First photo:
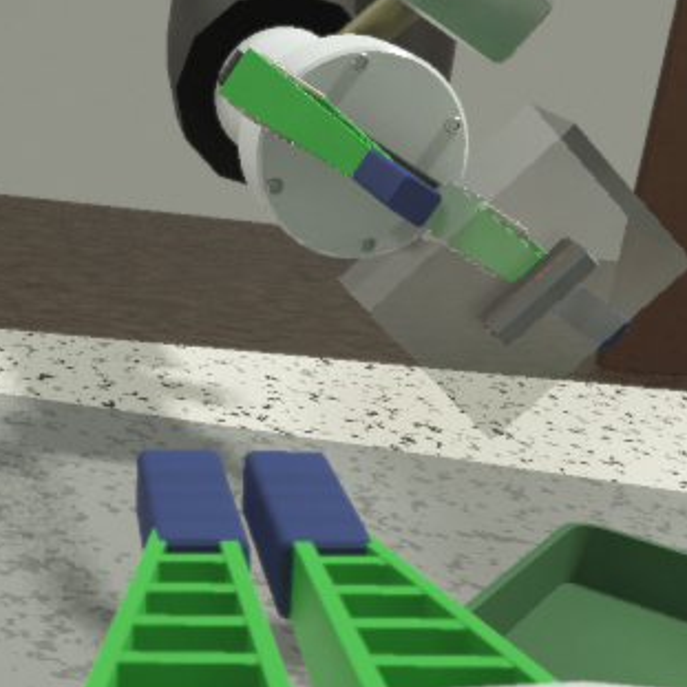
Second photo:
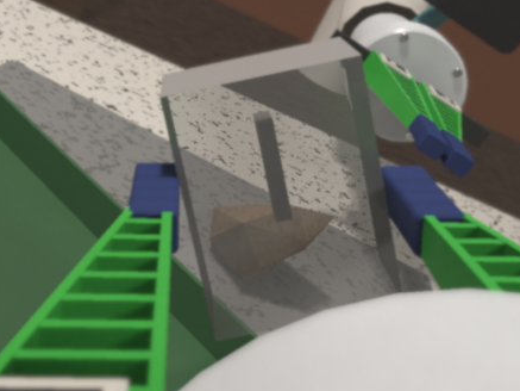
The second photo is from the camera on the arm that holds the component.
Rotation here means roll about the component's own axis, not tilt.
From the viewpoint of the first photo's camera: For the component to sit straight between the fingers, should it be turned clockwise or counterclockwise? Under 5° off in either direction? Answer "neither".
counterclockwise
